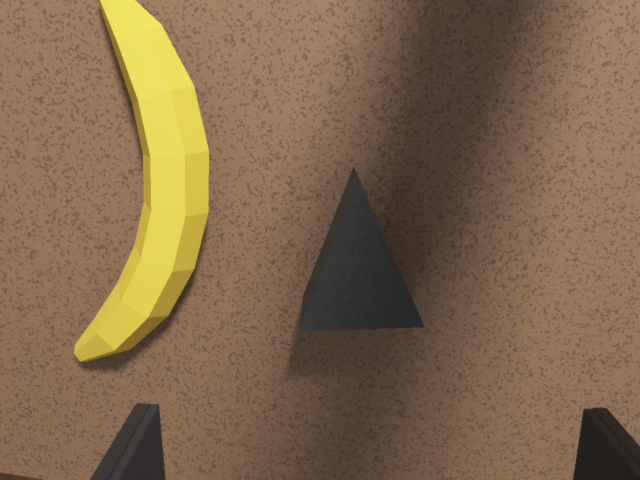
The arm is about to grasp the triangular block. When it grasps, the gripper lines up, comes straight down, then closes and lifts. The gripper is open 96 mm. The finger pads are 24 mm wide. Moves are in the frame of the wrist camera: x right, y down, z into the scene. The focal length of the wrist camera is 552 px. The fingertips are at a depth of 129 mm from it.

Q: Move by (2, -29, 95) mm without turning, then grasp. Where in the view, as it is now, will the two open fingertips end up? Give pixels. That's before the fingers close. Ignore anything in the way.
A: (234, 287) and (472, 289)

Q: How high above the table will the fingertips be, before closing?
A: 44 mm

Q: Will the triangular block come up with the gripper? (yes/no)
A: no
